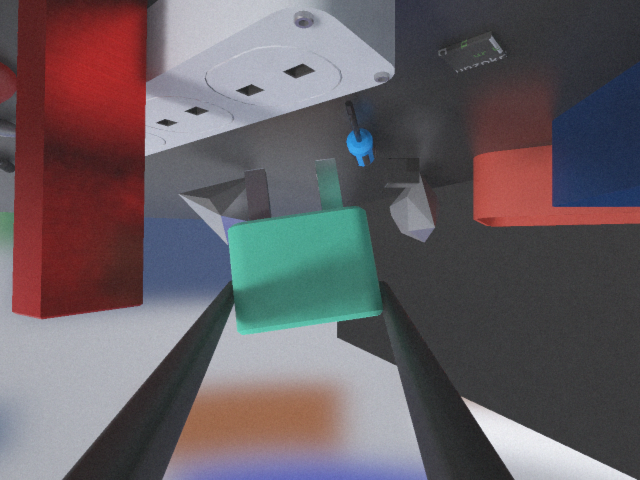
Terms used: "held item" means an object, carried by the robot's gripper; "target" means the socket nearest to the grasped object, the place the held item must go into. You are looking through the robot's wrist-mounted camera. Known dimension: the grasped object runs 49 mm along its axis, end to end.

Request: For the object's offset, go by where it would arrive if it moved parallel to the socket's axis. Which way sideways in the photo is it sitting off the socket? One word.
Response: right
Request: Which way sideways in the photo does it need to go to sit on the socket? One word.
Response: left
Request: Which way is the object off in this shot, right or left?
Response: It's off to the right.
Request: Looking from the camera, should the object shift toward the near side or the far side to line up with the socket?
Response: Far side
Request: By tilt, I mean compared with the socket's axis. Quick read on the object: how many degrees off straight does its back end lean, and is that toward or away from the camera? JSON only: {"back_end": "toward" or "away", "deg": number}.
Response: {"back_end": "toward", "deg": 13}
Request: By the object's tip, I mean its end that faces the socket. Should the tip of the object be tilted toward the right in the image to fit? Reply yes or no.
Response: yes
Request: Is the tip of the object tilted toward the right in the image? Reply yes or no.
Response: no
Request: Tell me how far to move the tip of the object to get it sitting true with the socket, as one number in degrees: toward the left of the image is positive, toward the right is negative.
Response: -7°
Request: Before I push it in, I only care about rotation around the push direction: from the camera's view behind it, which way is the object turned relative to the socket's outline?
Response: Clockwise
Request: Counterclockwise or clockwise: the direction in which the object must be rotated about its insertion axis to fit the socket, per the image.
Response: counterclockwise
